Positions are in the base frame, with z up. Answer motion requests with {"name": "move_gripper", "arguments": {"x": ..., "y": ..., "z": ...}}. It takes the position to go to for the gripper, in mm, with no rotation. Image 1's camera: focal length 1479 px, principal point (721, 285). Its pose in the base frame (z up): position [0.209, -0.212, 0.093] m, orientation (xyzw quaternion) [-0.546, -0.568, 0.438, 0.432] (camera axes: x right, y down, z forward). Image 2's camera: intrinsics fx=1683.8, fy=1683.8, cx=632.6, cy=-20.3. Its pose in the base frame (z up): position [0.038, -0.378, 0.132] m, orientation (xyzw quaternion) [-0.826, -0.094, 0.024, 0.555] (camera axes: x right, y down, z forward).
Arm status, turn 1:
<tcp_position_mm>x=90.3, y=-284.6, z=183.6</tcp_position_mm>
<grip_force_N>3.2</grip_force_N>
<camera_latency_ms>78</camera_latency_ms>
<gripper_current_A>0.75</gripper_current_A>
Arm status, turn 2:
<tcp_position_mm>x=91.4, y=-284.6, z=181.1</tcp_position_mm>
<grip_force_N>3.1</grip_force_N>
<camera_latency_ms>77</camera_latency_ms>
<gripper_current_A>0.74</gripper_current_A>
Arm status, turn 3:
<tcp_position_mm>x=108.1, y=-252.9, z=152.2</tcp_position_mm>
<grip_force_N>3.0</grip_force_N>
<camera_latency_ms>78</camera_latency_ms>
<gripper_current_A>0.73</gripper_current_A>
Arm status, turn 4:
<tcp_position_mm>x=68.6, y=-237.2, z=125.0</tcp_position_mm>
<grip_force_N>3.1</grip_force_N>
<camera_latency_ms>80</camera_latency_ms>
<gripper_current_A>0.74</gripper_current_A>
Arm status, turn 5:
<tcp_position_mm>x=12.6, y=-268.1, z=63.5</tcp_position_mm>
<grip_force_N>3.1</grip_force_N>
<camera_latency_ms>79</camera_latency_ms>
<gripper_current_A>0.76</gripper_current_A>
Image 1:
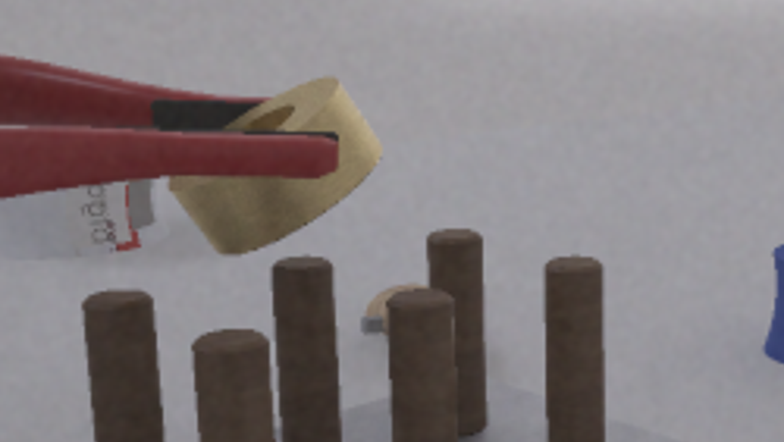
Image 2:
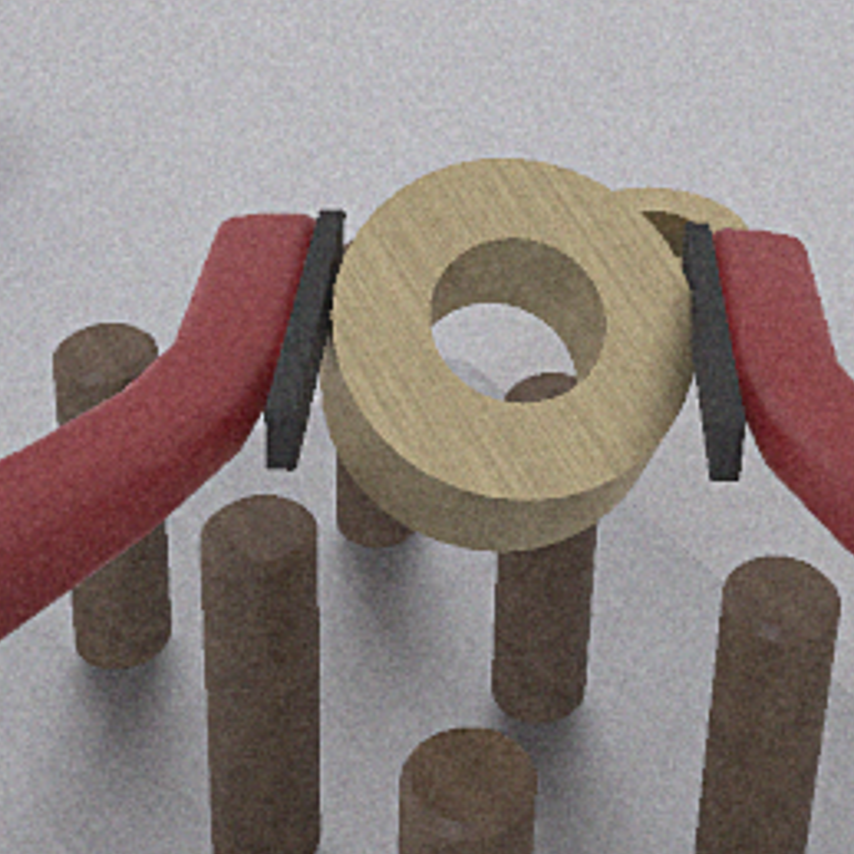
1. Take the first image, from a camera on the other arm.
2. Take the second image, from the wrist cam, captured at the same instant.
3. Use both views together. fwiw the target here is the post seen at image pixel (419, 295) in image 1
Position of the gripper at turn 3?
x=108.1, y=-252.9, z=152.2
